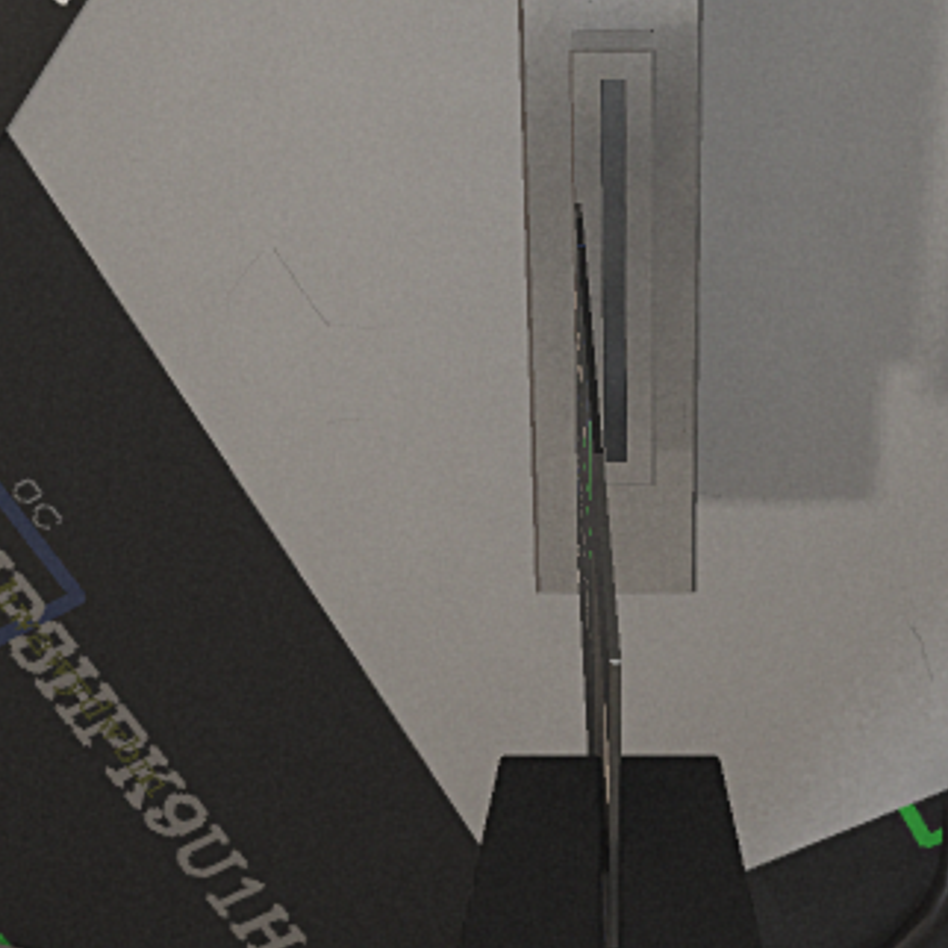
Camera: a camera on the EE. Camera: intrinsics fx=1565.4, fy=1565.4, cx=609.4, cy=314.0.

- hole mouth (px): (614, 279)
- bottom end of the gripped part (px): (579, 389)
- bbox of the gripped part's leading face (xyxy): [574, 212, 583, 547]
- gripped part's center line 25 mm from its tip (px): (586, 497)
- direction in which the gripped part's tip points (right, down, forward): [-0.05, -0.47, 0.88]
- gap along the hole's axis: 15.0 mm
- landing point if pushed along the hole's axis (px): (581, 347)
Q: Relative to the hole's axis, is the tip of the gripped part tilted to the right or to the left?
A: left
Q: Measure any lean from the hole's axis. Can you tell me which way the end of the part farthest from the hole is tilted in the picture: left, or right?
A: Right
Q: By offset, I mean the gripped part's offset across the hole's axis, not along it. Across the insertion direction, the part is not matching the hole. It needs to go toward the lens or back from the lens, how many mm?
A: Toward the lens, 10.2 mm.
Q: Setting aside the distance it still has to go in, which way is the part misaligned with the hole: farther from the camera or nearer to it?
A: Farther
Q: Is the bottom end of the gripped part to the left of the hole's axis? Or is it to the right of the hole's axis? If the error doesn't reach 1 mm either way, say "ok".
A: left
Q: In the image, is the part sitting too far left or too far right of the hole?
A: Left
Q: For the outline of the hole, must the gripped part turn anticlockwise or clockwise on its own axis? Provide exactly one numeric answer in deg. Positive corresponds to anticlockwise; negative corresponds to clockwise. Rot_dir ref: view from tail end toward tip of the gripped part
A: 1
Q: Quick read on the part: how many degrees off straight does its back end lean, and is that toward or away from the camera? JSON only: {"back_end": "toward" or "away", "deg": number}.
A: {"back_end": "away", "deg": 7}
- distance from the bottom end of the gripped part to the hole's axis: 11.1 mm
